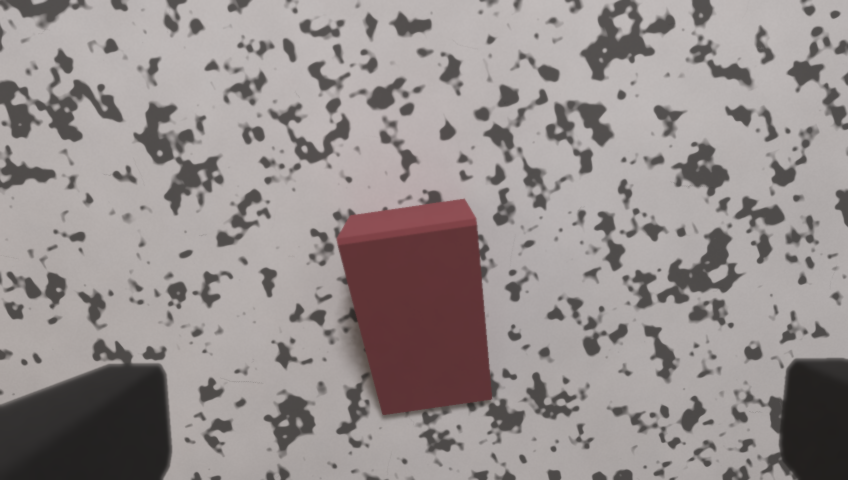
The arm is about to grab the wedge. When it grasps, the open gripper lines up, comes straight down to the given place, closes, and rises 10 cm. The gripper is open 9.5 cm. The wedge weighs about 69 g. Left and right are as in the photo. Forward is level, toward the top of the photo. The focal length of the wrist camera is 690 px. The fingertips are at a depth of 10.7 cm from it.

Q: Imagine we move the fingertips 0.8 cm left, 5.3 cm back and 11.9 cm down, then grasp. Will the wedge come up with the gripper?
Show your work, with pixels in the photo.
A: Open fingertips: (277, 407) and (557, 405)
Their height above the table: 2.4 cm
Way in: clear.
Between the pads: nothing. They close 1.0 cm short of it.
Answer: No.
